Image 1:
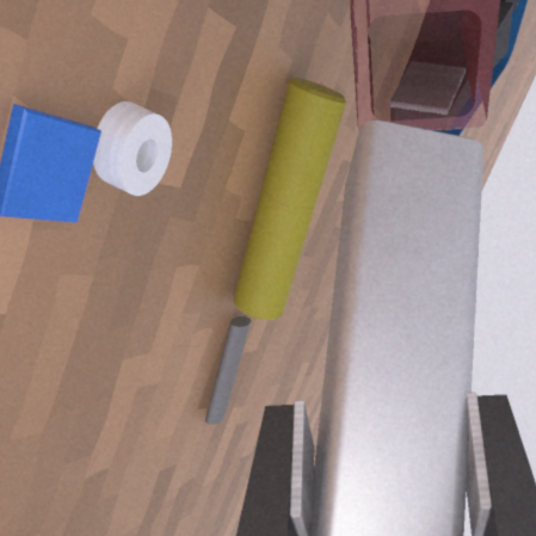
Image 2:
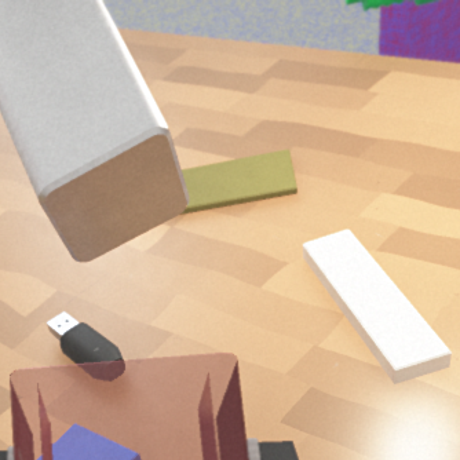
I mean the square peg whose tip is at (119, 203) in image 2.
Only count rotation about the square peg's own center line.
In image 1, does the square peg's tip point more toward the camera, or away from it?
Away
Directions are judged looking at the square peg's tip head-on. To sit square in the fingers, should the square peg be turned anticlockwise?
No
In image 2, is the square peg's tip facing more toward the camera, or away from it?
Toward
